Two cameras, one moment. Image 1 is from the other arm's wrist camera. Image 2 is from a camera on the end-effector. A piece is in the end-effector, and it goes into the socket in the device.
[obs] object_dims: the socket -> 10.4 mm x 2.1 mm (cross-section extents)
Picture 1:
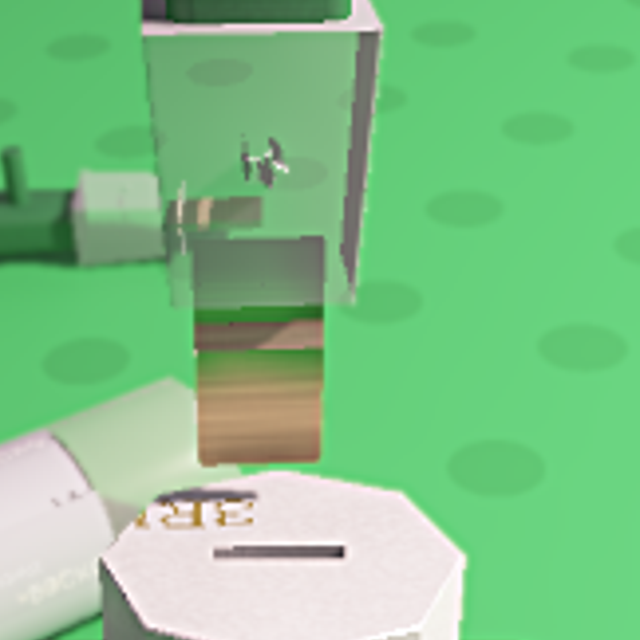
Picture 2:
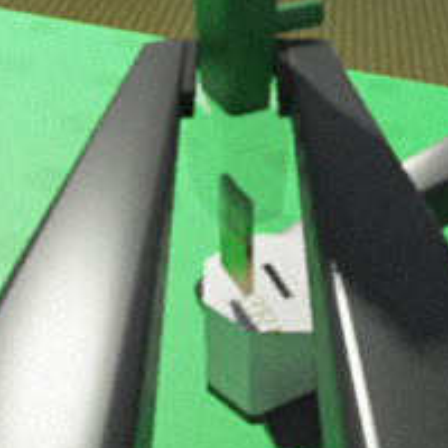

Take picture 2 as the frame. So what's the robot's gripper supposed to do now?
Twist the piece 4° clockwise, as seen from its tail end. Move the piece 7.1 mm to the right and 4.7 mm further from the camera. Then slide it straight in.
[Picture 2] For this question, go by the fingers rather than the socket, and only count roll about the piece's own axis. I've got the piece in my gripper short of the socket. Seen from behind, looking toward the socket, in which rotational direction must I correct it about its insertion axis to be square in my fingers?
Clockwise
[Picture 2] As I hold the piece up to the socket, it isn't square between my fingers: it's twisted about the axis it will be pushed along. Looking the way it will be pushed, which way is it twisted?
Counterclockwise
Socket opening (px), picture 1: [279, 553]
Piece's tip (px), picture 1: [259, 460]
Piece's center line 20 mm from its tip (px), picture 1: [258, 222]
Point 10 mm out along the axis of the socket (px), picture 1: [279, 439]
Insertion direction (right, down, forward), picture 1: [0.00, 0.82, 0.57]
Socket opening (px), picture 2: [277, 280]
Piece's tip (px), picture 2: [236, 280]
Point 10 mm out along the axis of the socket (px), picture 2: [277, 233]
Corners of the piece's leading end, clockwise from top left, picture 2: [220, 265], [228, 263], [252, 295], [244, 298]
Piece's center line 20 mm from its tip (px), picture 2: [235, 180]
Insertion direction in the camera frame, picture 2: [0.02, 0.92, 0.40]
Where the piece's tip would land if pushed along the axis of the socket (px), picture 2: [236, 298]
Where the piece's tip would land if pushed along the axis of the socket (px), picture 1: [259, 500]
